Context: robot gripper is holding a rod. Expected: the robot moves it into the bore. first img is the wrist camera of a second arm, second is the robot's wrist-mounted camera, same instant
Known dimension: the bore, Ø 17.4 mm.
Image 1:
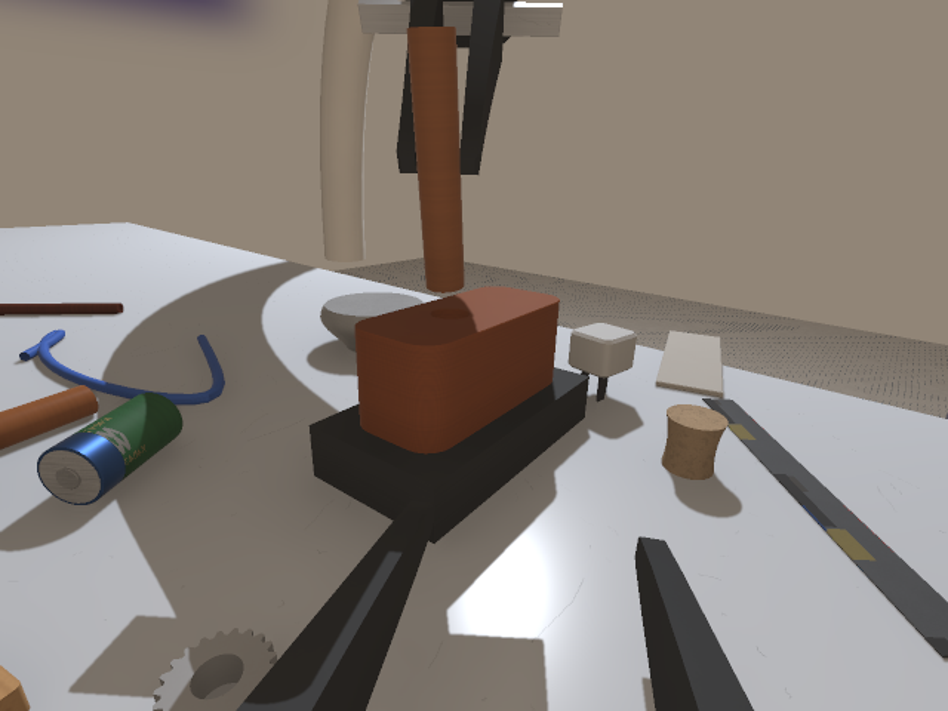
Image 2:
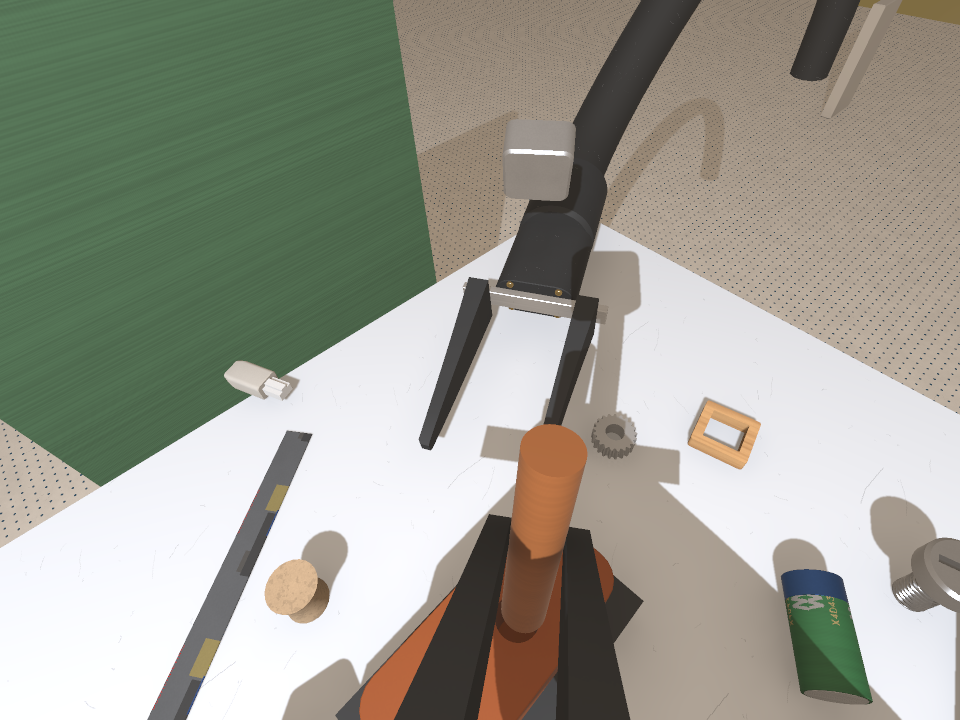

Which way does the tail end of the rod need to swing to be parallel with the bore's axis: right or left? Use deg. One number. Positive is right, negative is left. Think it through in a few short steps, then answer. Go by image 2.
Lower end at [523, 609]
50 mm back along its center line: [537, 537]
If it were straight, that would be at [526, 566]
The difference has a component of 12.3 px right
At about 3.42 px/mm, that's 12.3 / 3.42 = 3.6 mm
Its tail end leans asin(3.6 / 50) = 4° that way, so its lower end points left
=> -4
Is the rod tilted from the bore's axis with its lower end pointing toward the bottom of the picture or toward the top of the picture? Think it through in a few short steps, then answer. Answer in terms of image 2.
Lower end at [523, 609]
50 mm back along its center line: [537, 537]
If it were straight, that would be at [526, 566]
The difference has a component of 29.9 px toward the top of the picture
At about 3.49 px/mm, that's 29.9 / 3.49 = 8.6 mm
Its tail end leans asin(8.6 / 50) = 10° that way, so its lower end points toward the bottom of the picture
=> down
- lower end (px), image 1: [445, 285]
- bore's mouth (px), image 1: [450, 313]
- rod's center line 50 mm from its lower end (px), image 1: [438, 160]
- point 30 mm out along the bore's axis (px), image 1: [450, 243]
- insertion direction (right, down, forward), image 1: [-0.03, 0.94, 0.34]
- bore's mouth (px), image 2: [517, 617]
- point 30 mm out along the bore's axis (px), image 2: [517, 596]
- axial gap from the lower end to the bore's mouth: 12.5 mm
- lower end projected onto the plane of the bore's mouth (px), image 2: [522, 617]
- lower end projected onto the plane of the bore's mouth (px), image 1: [445, 313]
